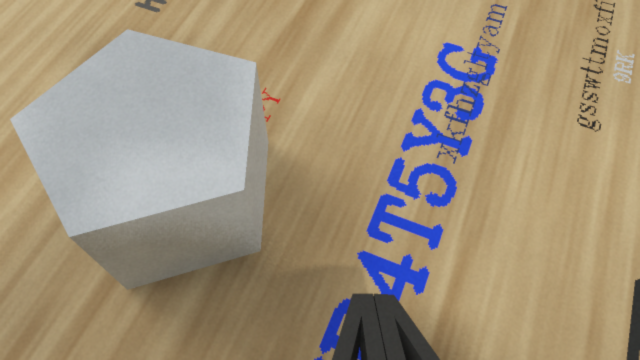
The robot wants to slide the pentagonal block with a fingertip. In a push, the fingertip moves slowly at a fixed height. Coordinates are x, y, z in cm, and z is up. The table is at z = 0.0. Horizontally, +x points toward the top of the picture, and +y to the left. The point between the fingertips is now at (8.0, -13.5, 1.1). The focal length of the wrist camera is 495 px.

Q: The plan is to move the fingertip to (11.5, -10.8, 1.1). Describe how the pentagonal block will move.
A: It slides, and turns counterclockwise by about 10° (seen from above).

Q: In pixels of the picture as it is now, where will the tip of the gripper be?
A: (248, 156)

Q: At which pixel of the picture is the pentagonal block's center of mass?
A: (163, 160)

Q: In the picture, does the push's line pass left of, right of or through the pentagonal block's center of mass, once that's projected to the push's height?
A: Right of it
